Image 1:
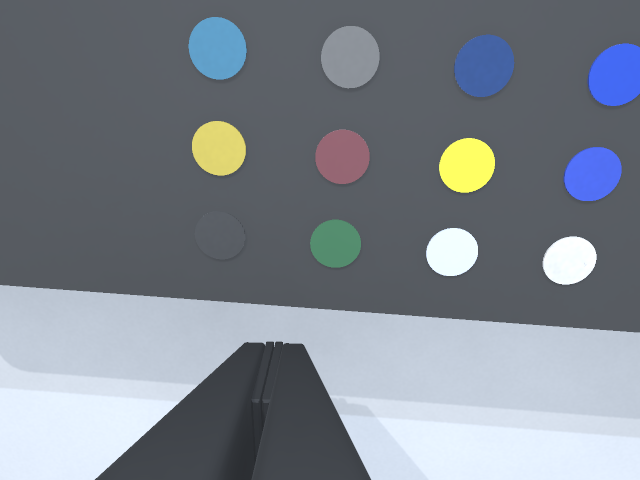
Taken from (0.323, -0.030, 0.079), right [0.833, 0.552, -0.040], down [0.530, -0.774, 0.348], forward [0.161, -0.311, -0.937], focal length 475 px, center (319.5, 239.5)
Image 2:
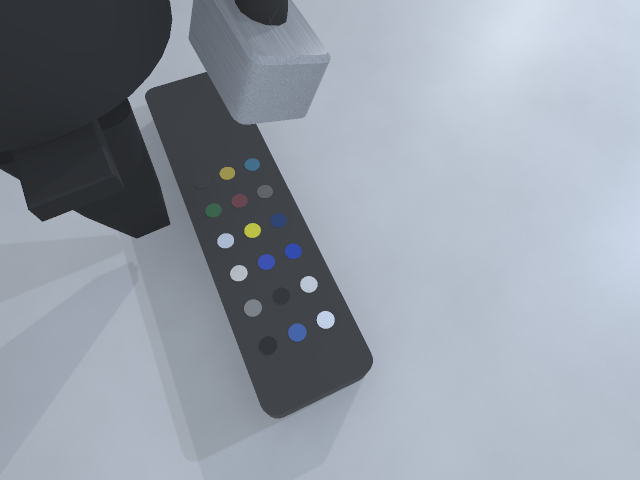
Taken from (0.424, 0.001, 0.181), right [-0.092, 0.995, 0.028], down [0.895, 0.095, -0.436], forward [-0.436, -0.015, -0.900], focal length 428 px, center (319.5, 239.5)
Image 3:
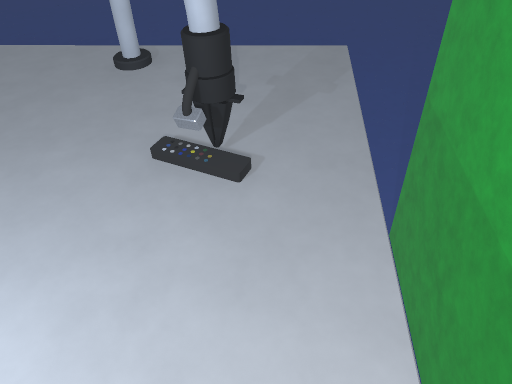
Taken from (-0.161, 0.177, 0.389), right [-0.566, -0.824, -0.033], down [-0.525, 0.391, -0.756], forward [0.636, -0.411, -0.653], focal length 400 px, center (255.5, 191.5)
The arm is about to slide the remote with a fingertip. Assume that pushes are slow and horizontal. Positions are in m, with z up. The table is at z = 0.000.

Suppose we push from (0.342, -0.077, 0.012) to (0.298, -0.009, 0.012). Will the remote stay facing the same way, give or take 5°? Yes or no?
No
